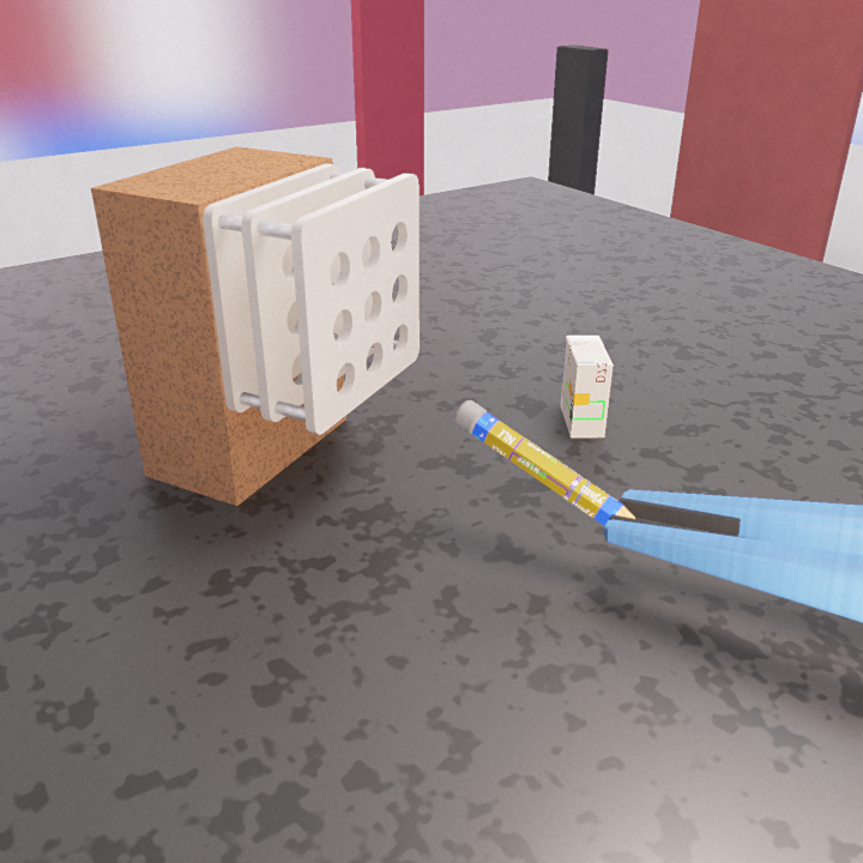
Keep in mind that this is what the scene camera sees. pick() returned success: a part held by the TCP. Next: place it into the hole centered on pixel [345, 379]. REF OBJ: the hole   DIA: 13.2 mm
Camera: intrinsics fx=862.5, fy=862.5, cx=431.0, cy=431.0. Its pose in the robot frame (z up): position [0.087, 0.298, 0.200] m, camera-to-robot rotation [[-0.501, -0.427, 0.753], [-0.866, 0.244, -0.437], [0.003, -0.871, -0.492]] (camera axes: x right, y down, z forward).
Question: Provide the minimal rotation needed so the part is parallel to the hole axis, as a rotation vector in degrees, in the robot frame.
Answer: [-10, 16, 6]
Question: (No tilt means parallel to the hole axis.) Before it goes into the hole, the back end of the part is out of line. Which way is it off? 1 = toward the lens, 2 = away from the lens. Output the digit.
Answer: 2
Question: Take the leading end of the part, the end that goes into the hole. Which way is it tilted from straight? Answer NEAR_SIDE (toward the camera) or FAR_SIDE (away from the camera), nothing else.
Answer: NEAR_SIDE
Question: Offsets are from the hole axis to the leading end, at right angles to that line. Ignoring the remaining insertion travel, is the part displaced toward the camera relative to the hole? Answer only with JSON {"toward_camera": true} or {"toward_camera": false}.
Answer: {"toward_camera": false}
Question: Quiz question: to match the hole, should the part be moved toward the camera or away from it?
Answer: Toward it
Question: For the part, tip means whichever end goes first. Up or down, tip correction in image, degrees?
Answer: Down 20°
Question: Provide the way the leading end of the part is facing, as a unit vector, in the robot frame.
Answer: [0.85, 0.41, 0.33]
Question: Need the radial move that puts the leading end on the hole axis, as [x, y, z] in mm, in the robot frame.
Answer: [-7.9, 12.2, 10.0]
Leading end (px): (461, 410)
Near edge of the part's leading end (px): (457, 410)
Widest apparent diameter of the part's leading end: 23 px
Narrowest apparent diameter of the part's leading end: 7 px
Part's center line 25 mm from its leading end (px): (514, 447)
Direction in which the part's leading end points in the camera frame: [-0.78, -0.55, 0.30]
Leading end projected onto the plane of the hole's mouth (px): (366, 387)
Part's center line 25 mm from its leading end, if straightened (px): (522, 425)
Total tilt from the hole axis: 20 degrees
